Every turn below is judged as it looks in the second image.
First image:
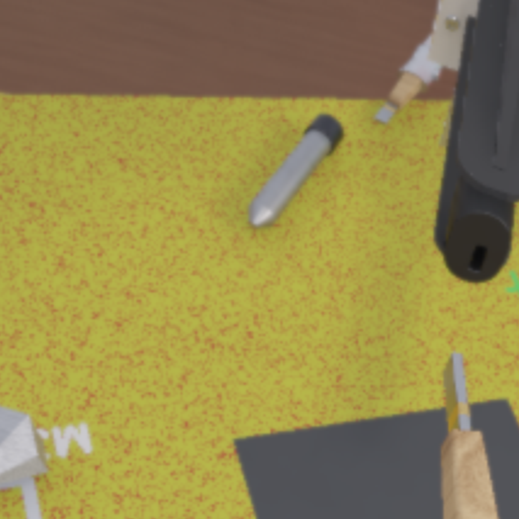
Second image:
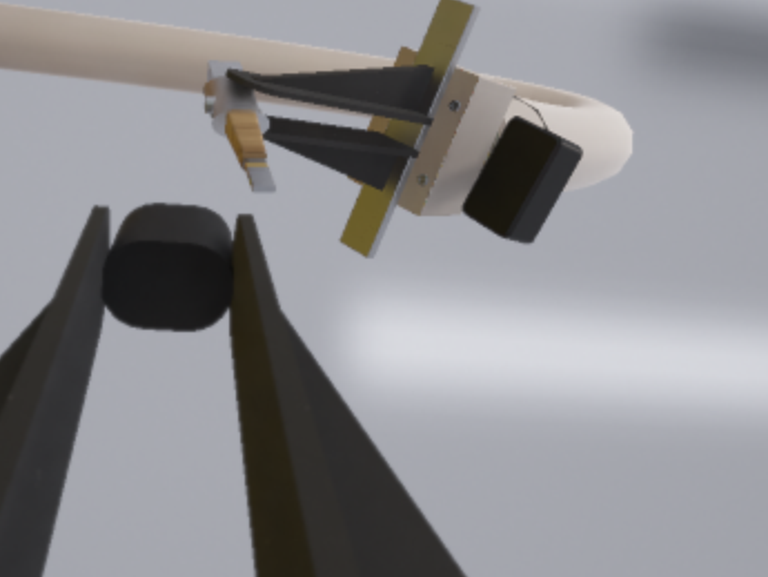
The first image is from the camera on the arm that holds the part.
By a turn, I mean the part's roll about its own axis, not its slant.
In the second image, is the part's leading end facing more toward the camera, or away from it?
toward
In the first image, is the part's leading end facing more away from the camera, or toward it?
away
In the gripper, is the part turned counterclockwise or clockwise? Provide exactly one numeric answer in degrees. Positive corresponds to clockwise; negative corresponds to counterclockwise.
-18.2
